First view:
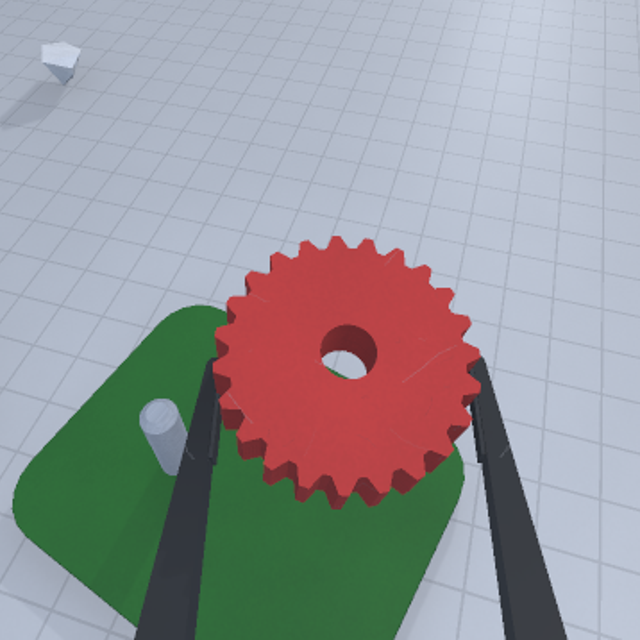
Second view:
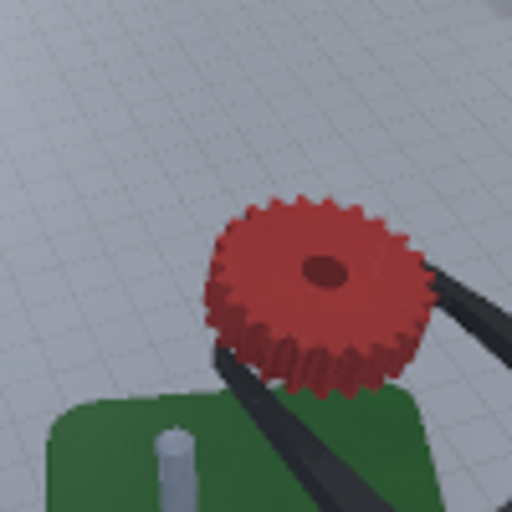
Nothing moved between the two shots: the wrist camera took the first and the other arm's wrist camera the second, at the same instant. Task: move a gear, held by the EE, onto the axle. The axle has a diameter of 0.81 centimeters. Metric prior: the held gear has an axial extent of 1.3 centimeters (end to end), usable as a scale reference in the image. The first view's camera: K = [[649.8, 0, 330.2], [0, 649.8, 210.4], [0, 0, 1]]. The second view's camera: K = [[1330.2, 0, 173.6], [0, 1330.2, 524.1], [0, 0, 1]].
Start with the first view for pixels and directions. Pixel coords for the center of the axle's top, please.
(156, 412)
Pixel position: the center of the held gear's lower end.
(341, 375)
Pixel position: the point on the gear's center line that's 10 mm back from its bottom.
(346, 357)
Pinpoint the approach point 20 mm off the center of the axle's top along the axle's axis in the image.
(134, 363)
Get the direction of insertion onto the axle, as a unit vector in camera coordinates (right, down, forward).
[0.02, 0.69, 0.73]
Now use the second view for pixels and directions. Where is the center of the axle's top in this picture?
(174, 436)
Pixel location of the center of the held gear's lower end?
(311, 315)
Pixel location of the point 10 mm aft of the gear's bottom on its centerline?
(321, 282)
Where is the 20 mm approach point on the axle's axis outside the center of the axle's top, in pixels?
(169, 368)
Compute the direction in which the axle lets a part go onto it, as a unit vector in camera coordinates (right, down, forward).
[0.06, 0.65, 0.76]
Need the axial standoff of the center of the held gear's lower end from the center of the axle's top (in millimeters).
11.9 mm
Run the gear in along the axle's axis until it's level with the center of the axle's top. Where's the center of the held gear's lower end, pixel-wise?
(310, 356)
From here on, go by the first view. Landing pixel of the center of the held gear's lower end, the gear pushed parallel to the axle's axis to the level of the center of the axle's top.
(341, 404)
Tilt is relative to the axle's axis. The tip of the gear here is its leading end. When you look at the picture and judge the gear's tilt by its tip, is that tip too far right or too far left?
The tip is too far left.
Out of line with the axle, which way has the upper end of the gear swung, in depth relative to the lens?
Toward the lens
